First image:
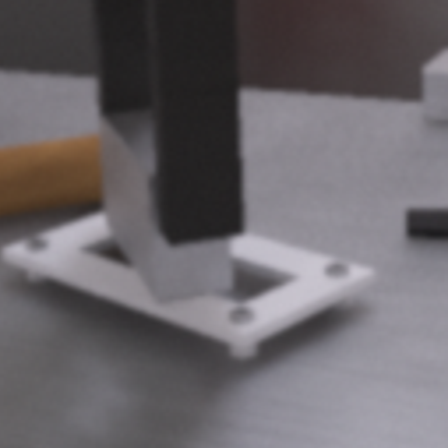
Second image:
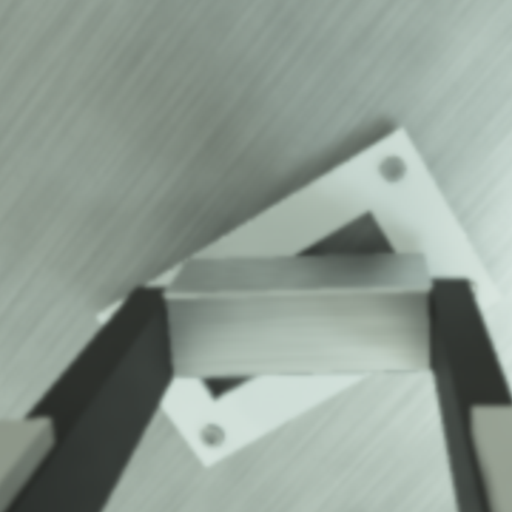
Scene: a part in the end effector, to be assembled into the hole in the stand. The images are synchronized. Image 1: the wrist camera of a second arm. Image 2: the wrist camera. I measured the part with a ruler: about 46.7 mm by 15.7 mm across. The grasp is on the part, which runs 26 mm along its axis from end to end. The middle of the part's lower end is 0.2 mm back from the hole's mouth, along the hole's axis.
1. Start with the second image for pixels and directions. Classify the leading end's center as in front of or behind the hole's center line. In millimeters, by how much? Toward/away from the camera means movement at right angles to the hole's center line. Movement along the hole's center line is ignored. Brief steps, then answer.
The second image: leading end at (308, 293), hole at (289, 309)
The first image: leading end at (165, 257), hole at (185, 262)
Let g be the gap along the axis, d the offset away from the second image's camera, and s the offset to the right in the second image
s ≈ 2.9 mm
In the second image it looks -4.1 mm out along the axis: 0.3 g + 0.95 d - 0.02 s = -4.1
In the first image it looks 1.3 mm out along the axis: 0.93 g - 0.01 d + 0.37 s = 1.3
Solving: g = 0.2 mm, d = -4.3 mm
Answer: in front, 4.3 mm

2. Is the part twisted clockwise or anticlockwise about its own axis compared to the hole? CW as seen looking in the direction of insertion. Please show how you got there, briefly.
Across its leading end, its midline runs from (195, 296) to (421, 289)
Matched to the hole, that would run from (214, 348) to (405, 235)
So it's rolled about 30° clockwise
Answer: clockwise

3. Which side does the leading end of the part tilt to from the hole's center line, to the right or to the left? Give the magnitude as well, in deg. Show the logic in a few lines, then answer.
Leading end at (308, 293)
20 mm back along its center line: (301, 323)
If it were straight, that would be at (301, 323)
The difference has a component of 0.0 px to the left
At about 5.54 px/mm, that's 0.0 / 5.54 = 0.0 mm
Its back end leans asin(0.0 / 20) = 0° that way
Answer: 0°
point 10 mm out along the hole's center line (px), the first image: (182, 217)
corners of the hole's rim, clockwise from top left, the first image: (76, 249), (137, 226), (301, 277), (241, 305)
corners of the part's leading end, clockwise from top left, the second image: (192, 261), (420, 255), (421, 323), (198, 330)
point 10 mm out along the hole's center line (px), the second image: (285, 324)
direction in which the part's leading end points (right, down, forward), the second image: [0.00, -0.32, 0.95]
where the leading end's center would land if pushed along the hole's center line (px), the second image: (308, 292)
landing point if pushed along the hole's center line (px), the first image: (165, 258)

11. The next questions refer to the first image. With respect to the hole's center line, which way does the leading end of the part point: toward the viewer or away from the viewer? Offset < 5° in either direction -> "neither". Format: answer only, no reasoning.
neither
